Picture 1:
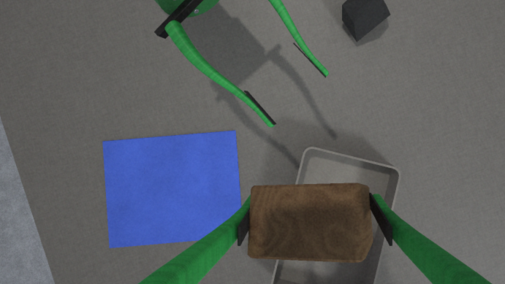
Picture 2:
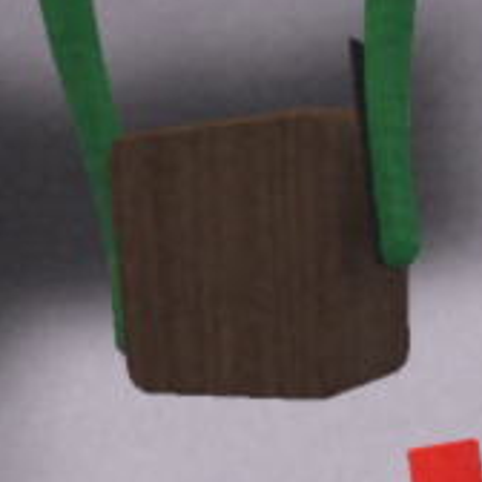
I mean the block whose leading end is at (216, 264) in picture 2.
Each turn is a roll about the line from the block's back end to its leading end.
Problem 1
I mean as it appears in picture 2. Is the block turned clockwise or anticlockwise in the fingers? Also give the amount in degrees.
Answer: 15 degrees clockwise
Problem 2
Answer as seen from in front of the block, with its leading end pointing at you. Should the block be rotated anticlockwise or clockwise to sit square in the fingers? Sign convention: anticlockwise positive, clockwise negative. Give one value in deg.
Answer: 15
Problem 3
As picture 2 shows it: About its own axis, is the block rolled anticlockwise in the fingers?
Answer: No
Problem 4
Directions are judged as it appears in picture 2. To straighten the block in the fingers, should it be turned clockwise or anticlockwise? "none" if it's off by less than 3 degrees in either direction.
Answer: Anticlockwise
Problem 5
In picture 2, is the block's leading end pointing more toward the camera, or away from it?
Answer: Toward
